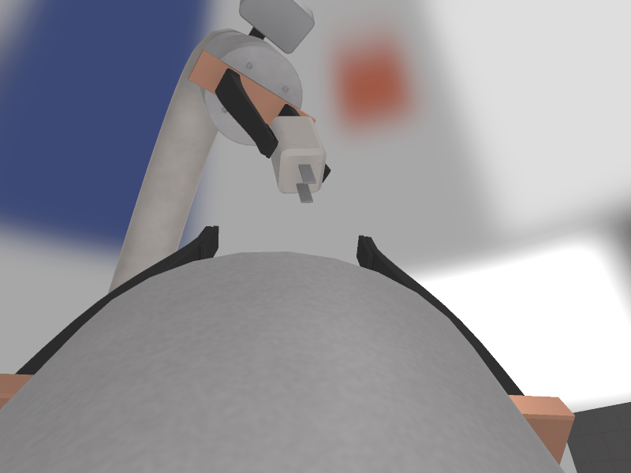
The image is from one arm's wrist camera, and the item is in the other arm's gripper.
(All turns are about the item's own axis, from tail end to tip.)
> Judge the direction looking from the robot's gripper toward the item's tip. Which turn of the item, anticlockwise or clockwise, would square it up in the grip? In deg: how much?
anticlockwise, 31°
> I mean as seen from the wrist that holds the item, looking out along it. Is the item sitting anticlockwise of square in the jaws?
no
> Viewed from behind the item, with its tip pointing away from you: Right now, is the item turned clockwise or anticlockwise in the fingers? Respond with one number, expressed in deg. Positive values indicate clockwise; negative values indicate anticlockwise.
+31
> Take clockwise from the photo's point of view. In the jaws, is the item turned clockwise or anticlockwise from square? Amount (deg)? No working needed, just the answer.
anticlockwise, 31°
